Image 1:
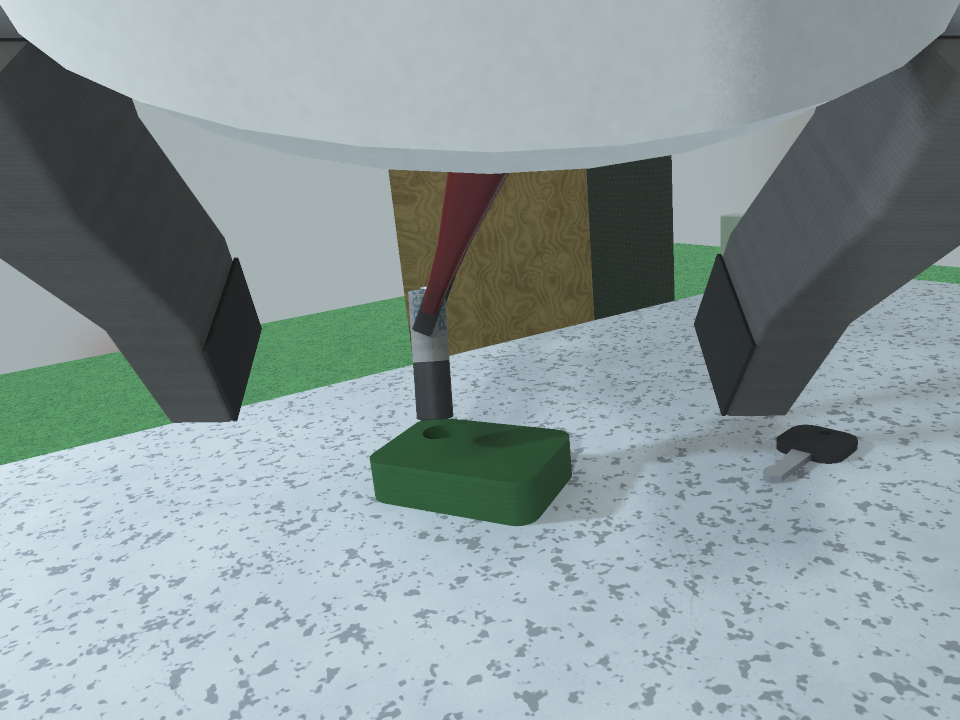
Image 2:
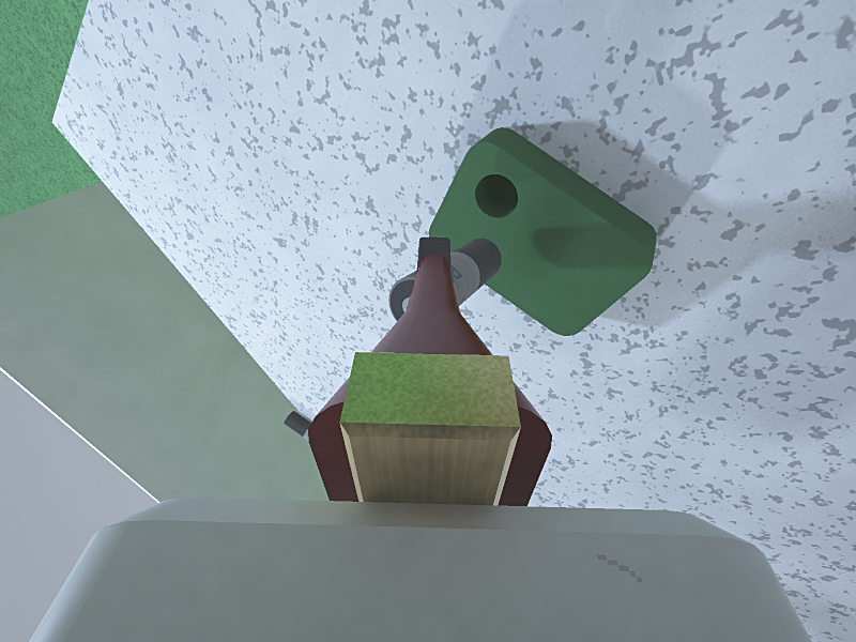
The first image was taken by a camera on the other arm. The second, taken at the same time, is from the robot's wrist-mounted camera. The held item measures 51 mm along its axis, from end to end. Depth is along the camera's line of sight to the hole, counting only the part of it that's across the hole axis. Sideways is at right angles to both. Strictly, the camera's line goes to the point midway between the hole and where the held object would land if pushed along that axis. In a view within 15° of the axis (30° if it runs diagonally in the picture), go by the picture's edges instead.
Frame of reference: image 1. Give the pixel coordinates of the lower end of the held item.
(435, 418)
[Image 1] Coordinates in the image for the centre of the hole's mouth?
(440, 431)
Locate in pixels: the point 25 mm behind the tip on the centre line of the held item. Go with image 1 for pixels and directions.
(430, 354)
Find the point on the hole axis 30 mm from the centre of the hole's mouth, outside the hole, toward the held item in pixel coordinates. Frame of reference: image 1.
(432, 363)
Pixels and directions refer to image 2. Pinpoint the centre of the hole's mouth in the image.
(496, 196)
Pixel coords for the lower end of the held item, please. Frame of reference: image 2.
(481, 258)
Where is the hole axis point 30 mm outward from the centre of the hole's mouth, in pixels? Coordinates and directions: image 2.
(459, 237)
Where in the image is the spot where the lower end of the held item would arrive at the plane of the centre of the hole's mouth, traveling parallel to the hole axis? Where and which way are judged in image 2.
(494, 241)
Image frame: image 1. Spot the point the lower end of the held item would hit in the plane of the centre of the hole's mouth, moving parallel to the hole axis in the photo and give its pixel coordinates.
(438, 448)
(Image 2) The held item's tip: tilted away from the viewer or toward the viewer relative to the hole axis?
away
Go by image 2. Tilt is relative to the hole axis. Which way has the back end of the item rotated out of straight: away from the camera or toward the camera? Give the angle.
Toward the camera, 15°
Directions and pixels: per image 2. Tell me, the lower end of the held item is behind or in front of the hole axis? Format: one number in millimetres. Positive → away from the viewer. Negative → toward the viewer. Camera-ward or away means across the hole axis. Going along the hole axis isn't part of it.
14
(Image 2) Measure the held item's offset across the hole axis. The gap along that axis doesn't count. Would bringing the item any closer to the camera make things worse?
No
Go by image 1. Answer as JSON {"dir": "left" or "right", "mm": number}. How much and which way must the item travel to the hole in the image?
{"dir": "right", "mm": 1}
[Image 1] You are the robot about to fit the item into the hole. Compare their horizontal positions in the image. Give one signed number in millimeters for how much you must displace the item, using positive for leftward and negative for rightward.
-1 mm
